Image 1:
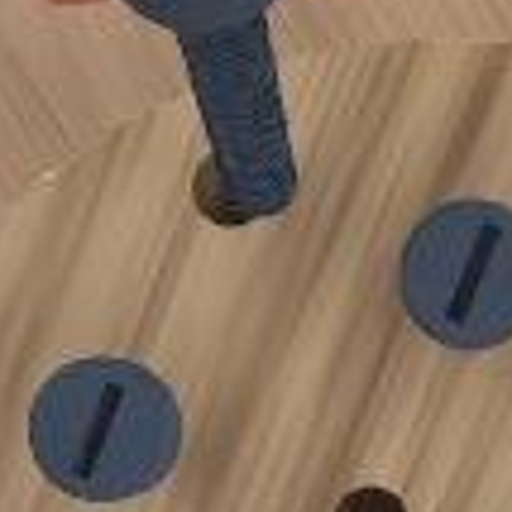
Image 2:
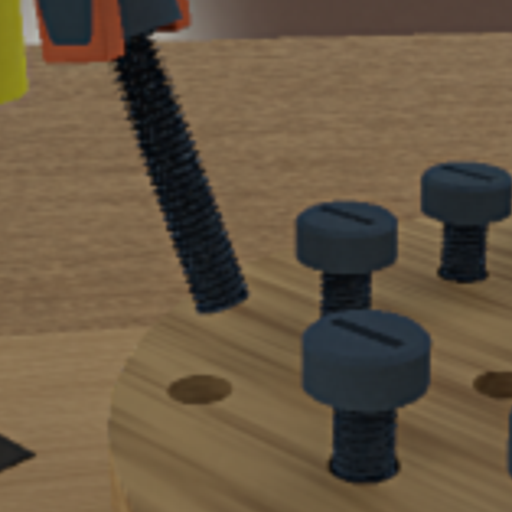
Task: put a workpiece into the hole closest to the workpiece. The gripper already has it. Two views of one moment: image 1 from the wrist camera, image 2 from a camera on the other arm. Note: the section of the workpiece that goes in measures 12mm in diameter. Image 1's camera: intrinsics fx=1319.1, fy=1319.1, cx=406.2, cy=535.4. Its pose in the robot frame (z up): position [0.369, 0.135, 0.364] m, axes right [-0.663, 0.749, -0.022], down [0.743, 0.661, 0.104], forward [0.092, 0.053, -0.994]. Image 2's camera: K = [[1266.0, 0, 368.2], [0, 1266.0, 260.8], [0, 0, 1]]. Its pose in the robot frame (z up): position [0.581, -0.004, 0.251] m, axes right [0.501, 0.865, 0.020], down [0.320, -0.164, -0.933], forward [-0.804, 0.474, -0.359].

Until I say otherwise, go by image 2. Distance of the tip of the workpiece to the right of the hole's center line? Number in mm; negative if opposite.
+5.4
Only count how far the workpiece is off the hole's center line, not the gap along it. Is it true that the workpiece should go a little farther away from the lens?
No
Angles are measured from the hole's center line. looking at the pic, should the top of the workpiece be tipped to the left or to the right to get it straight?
right
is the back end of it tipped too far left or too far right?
left
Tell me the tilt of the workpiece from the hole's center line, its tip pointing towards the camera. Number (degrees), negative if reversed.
+9
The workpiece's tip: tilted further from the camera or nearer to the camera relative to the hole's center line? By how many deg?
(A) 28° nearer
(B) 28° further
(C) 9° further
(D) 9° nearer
D
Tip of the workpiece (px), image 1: [260, 186]
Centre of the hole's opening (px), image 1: [230, 187]
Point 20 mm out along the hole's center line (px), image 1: [210, 167]
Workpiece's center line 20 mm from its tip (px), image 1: [244, 117]
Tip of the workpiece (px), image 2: [224, 304]
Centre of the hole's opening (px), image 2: [199, 389]
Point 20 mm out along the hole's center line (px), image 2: [196, 298]
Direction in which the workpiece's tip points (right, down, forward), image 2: [0.31, 0.92, 0.23]
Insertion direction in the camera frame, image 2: [-0.02, 0.93, 0.36]
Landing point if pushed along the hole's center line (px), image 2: [225, 376]
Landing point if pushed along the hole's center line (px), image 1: [273, 201]
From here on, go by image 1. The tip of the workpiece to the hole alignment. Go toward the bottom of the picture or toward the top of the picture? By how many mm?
Up, 2.4 mm
